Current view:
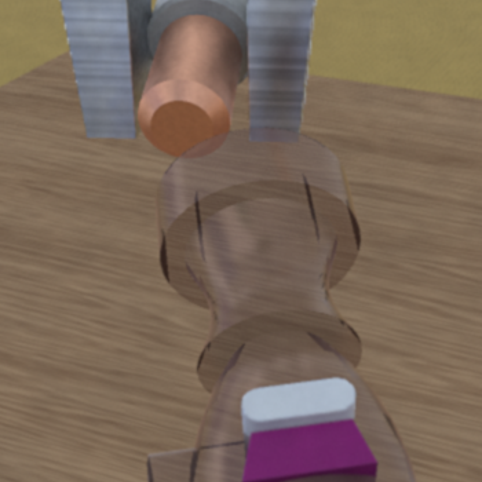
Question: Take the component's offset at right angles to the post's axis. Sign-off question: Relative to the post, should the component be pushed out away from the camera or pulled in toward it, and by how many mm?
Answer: Out away from the camera, 8 mm
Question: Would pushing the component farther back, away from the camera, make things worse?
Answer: No
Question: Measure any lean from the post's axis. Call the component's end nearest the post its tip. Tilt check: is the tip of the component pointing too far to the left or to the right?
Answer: left
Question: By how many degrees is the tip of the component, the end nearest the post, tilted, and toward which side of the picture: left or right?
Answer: 13° to the left
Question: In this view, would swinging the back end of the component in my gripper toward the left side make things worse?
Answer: No
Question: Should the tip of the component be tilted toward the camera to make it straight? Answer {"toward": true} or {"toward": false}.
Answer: {"toward": false}
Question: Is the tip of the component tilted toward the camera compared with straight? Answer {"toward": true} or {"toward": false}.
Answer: {"toward": true}
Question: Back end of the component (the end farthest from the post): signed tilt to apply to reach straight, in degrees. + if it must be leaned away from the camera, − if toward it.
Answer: -8°
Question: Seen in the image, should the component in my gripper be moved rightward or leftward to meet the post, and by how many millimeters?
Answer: Leftward, 10 mm
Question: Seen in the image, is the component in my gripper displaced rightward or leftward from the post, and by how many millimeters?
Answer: Rightward, 10 mm
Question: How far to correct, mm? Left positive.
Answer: 10 mm
